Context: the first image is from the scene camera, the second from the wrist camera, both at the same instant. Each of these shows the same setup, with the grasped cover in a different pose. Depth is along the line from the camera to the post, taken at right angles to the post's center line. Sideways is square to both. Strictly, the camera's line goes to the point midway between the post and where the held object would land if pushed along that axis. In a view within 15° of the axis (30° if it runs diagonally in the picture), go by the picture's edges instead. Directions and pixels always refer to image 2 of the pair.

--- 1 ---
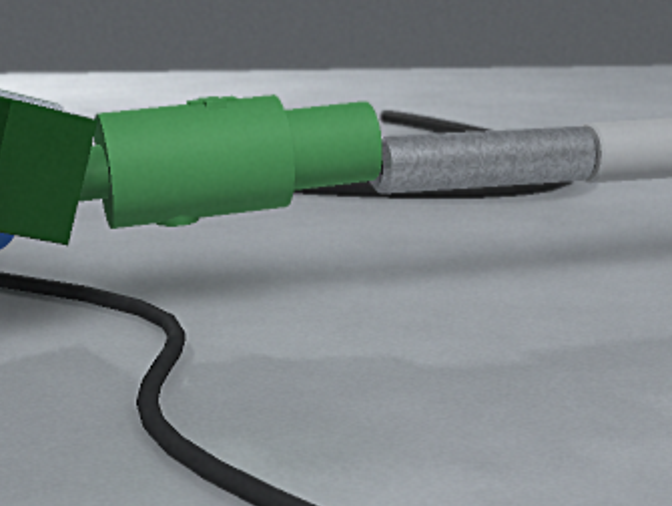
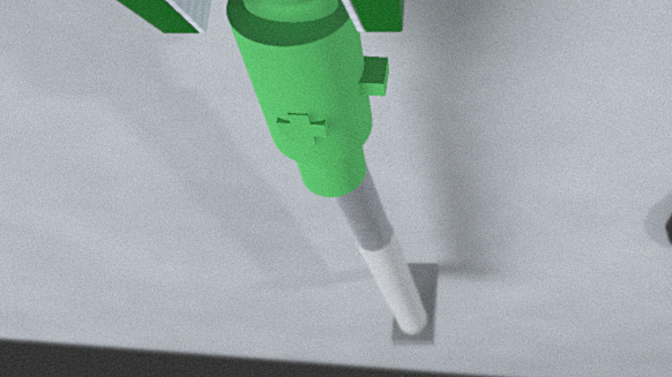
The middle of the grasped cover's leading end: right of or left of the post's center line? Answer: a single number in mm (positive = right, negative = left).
-2.5

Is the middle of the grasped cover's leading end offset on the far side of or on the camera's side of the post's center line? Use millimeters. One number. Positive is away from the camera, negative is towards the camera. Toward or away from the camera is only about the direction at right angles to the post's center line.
-4.2

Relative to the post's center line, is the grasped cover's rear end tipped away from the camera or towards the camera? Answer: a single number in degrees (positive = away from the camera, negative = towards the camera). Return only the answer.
1

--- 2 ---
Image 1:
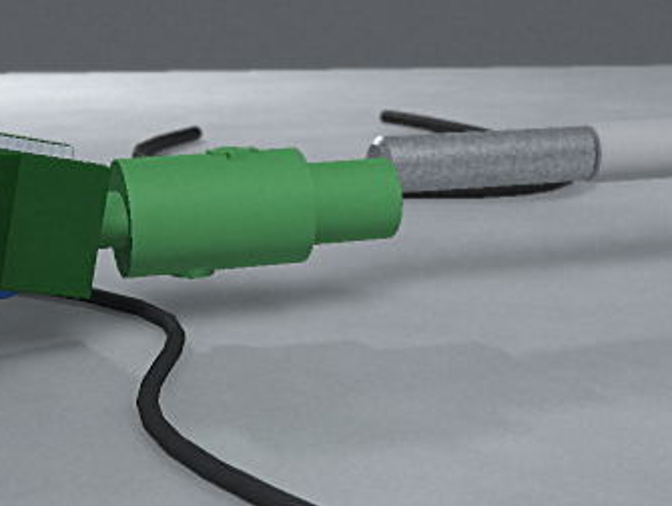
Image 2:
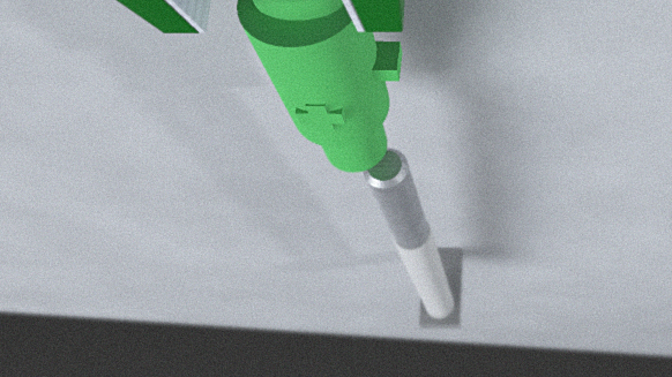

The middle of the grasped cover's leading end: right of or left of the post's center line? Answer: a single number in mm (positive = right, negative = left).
-4.4

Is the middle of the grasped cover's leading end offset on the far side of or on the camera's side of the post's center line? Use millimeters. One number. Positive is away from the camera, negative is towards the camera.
8.0

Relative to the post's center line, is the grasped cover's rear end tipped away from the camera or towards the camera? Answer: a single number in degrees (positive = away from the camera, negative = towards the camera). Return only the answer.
0

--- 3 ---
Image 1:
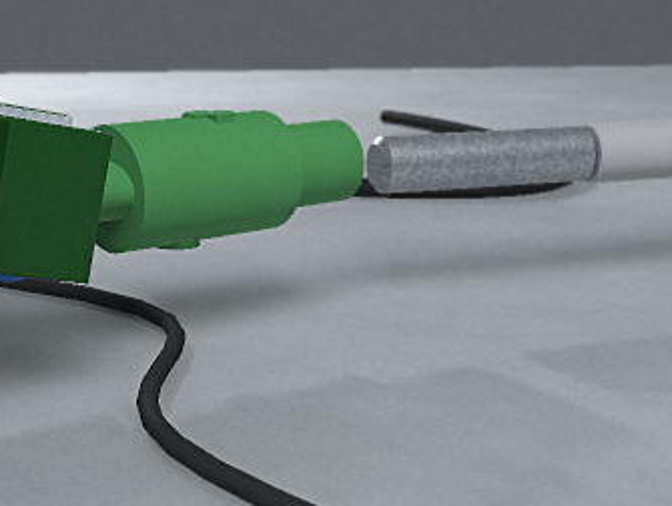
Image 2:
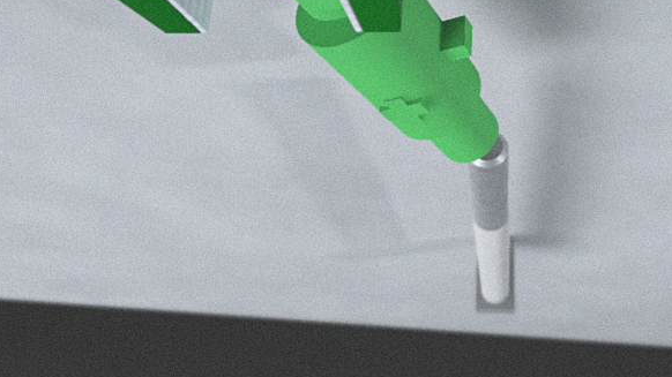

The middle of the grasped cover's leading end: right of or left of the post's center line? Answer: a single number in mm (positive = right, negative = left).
-4.1

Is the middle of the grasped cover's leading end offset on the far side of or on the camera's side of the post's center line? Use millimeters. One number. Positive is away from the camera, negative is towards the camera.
-1.6

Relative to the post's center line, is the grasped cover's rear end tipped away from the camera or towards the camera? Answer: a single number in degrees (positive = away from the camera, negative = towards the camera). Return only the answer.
2

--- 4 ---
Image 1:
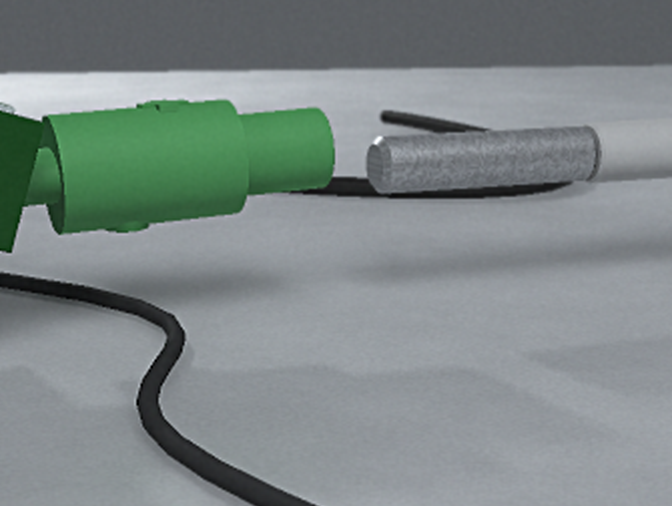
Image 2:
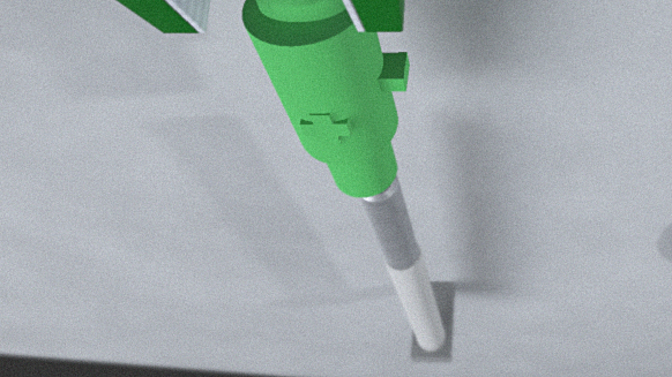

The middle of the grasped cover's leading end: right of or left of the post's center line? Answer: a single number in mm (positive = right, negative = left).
-1.6

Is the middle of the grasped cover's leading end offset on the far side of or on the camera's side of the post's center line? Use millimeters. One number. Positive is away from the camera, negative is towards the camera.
-3.8

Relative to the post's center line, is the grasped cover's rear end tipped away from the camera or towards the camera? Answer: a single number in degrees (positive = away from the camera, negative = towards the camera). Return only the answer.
3

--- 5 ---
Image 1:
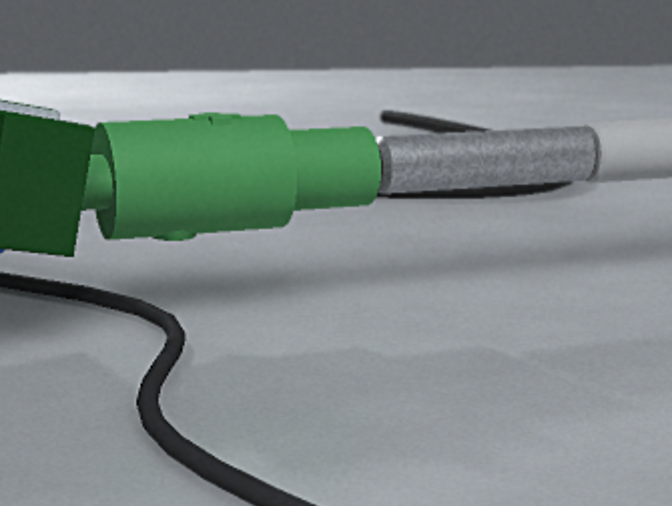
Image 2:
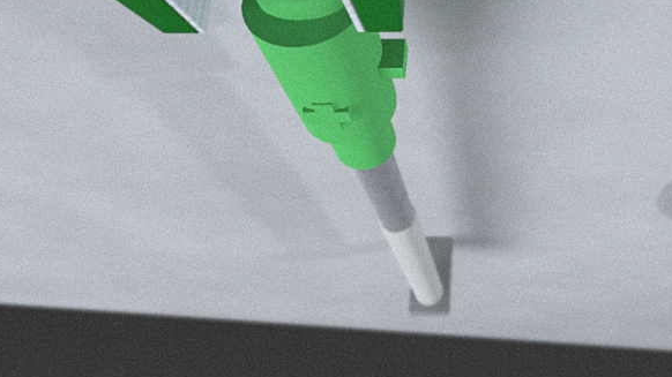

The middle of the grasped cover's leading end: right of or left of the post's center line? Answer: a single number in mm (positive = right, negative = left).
0.0

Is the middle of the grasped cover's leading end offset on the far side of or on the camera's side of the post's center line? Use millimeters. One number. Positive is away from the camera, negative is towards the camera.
0.0

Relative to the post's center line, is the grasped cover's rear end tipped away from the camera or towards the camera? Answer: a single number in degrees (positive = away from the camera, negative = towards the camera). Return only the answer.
0

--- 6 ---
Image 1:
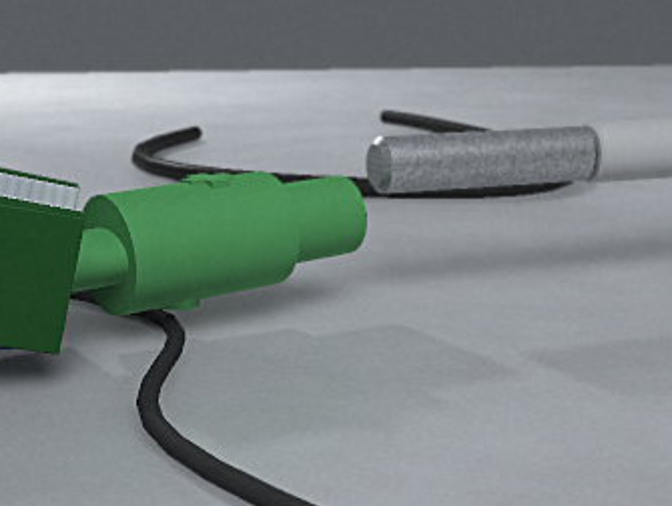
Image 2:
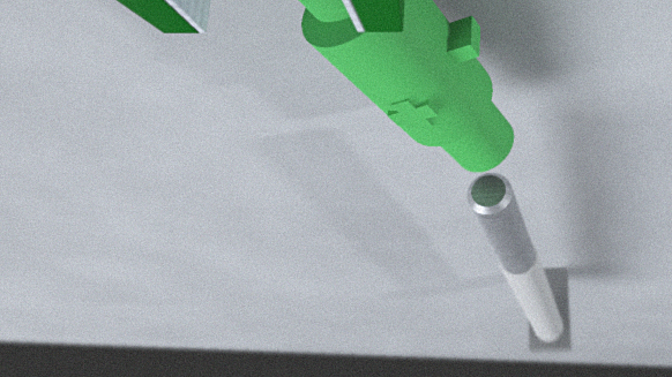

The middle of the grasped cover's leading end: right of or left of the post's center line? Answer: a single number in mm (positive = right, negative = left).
3.6

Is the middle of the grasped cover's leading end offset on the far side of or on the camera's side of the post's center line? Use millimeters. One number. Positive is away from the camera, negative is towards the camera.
8.6

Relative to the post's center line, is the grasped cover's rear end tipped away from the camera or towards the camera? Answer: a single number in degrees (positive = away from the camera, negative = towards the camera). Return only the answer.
7
